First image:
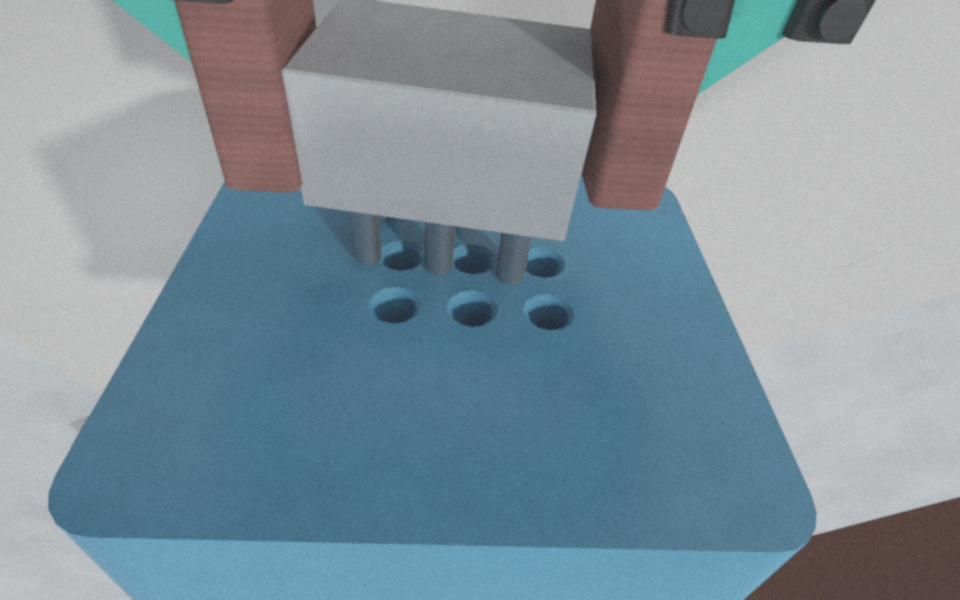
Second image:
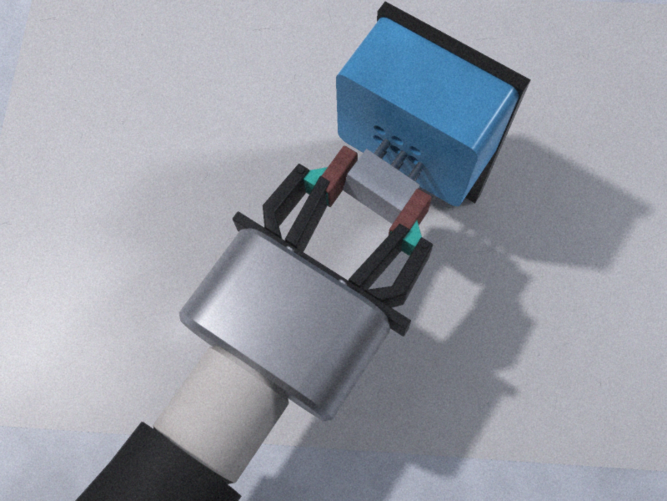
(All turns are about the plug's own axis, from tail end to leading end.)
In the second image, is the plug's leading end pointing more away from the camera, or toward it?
Away
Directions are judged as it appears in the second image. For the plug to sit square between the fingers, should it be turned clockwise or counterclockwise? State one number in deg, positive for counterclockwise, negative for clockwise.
8
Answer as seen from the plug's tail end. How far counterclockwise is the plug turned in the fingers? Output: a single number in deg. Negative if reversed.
-8
